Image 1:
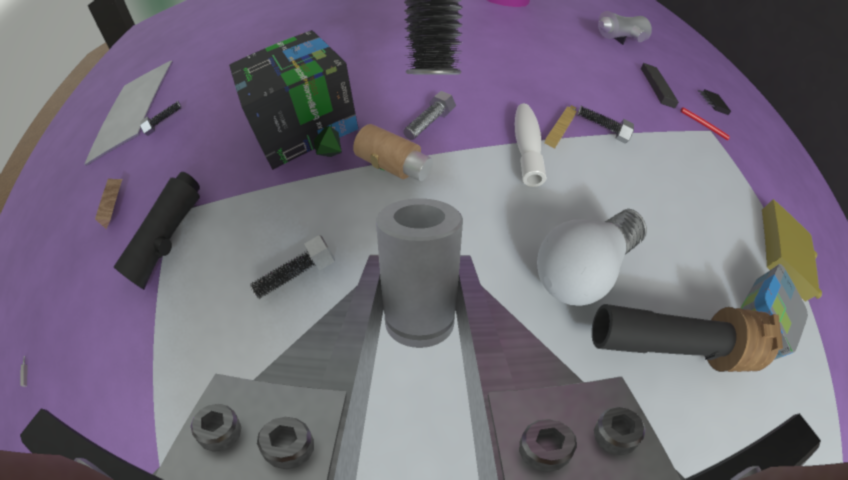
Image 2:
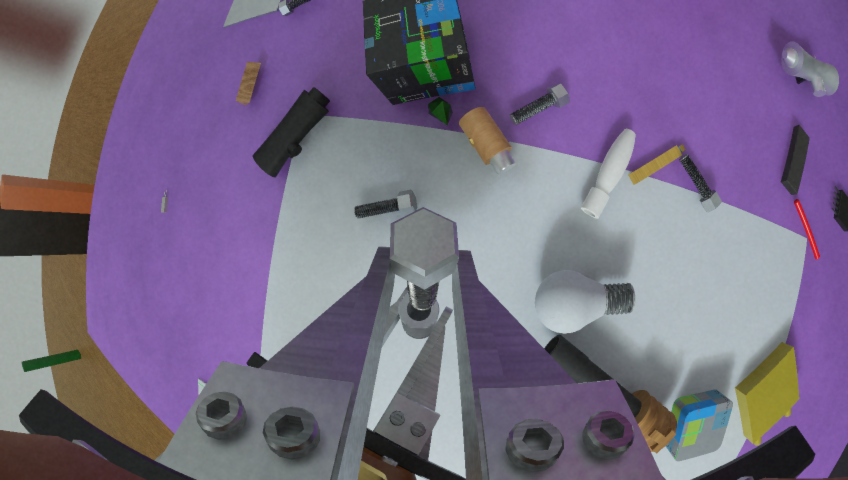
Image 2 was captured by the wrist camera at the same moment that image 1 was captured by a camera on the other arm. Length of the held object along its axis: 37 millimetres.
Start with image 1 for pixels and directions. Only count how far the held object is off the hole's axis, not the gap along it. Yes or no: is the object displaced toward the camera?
Yes
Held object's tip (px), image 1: (433, 73)
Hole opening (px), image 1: (419, 215)
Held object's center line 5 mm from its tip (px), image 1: (433, 38)
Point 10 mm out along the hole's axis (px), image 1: (419, 157)
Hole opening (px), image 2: (418, 309)
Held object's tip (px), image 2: (422, 297)
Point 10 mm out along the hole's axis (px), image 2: (418, 302)
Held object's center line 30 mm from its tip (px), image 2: (423, 253)
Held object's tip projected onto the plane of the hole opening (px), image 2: (422, 314)
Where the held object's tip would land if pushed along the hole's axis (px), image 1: (431, 218)

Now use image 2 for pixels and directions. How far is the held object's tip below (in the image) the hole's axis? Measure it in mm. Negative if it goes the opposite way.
+1.9
